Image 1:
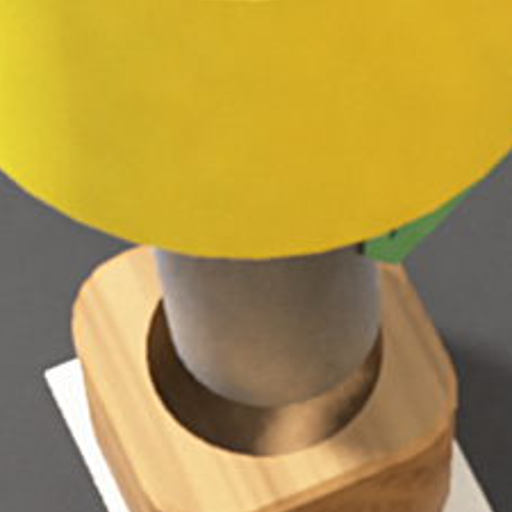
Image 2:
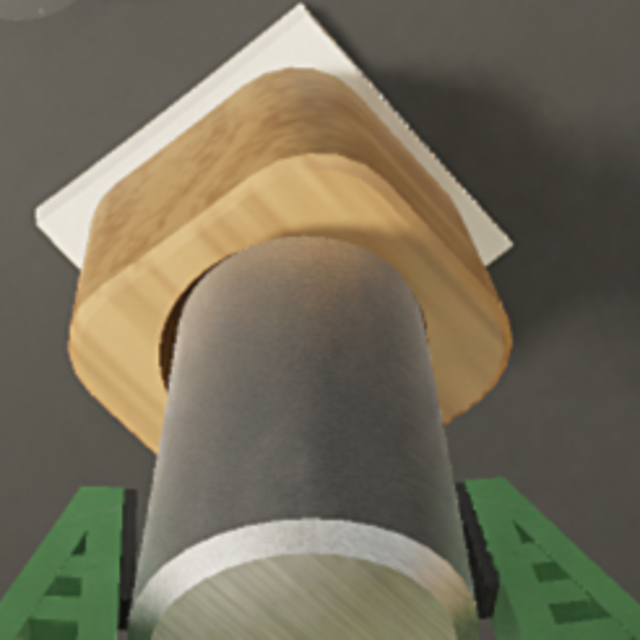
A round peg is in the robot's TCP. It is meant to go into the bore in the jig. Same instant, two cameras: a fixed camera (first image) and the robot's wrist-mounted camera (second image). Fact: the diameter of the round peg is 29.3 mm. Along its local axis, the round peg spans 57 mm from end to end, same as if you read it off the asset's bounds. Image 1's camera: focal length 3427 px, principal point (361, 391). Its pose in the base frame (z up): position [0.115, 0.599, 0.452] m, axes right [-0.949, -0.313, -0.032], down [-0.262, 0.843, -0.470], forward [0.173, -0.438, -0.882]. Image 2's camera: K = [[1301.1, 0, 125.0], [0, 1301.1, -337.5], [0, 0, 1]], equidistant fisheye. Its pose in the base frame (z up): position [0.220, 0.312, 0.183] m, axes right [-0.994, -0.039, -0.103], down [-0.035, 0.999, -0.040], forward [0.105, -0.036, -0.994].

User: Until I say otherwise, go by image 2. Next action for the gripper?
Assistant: Tilt the round peg's tail end 3° to the right, pivoting on its tip. Move the round peg 4 mm away from the viewer. Then push it straight in.
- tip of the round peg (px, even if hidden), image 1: (276, 317)
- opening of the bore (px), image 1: (264, 347)
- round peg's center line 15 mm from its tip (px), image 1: (267, 267)
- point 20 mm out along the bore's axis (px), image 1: (260, 284)
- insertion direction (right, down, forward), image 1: [0.00, 0.41, 0.91]
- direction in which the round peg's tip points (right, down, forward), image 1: [0.06, 0.42, 0.90]
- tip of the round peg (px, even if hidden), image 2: (300, 334)
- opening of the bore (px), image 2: (293, 354)
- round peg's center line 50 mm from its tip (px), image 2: (303, 604)
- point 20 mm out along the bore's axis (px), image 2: (305, 444)
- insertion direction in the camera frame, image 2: [0.05, -0.02, 1.00]
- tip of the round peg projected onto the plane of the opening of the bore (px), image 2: (299, 326)
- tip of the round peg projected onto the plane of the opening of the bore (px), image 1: (276, 322)
